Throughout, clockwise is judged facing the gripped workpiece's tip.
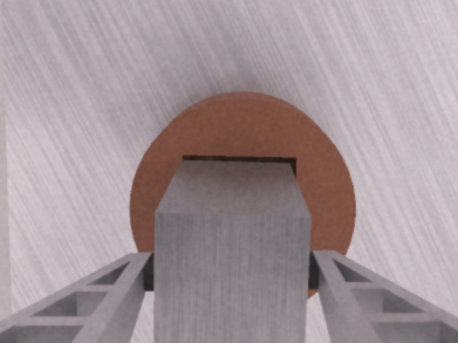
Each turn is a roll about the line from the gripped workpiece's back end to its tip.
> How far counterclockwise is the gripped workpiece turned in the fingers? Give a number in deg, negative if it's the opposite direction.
3
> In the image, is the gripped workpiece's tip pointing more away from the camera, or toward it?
Away
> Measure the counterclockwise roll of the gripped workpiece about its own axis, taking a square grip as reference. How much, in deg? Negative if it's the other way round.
3
